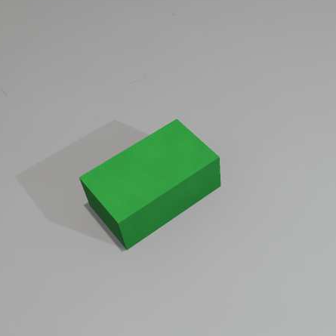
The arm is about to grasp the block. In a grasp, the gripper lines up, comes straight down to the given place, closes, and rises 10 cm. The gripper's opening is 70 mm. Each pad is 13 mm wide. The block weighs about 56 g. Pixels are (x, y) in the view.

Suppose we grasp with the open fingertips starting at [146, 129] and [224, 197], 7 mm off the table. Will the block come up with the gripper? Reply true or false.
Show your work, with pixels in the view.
Way in: clear.
The fingers overlap it by 19 mm from their tips.
Width at the pads: 37 mm
Once gripped, the pads press on it head-on.
Weight: about 56 g
Center of mass: [152, 181], 24 mm horizontally from the middle of where it's gripped
The pads can hold that.
Answer: true
